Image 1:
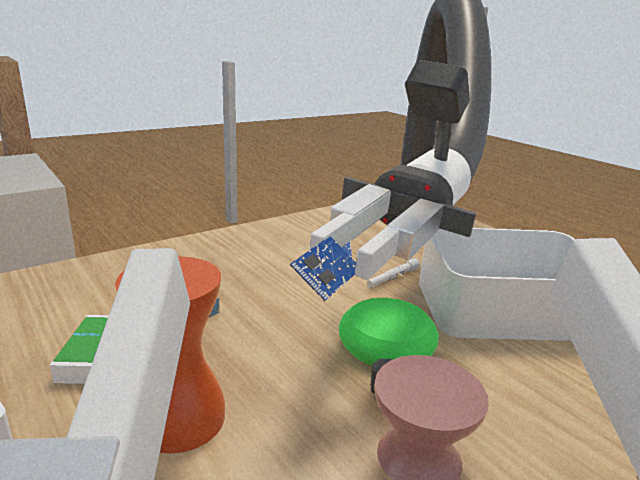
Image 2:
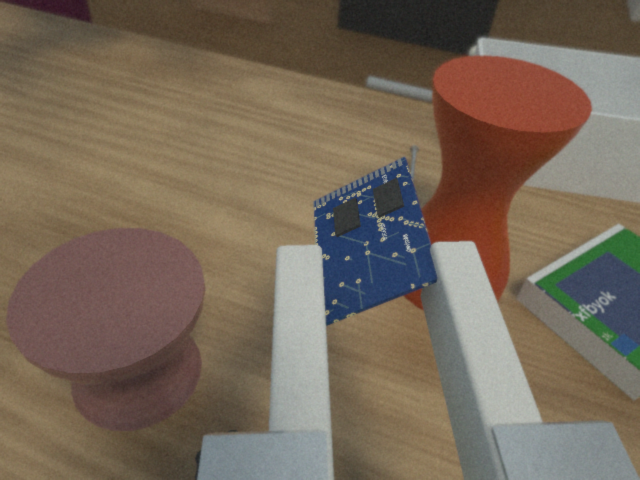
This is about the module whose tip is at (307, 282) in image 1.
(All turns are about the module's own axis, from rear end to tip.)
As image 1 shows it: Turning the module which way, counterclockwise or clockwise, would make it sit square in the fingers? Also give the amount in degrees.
Counterclockwise, 31°

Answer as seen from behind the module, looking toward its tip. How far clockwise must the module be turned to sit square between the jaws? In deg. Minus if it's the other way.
31

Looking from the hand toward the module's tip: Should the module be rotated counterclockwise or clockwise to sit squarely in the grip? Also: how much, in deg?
Clockwise, 31°

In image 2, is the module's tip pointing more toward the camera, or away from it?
Away
